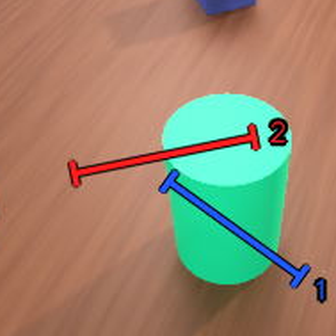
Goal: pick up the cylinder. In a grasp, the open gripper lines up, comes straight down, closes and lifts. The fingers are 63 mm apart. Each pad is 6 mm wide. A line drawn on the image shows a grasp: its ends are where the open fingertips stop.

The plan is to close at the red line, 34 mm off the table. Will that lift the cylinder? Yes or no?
No
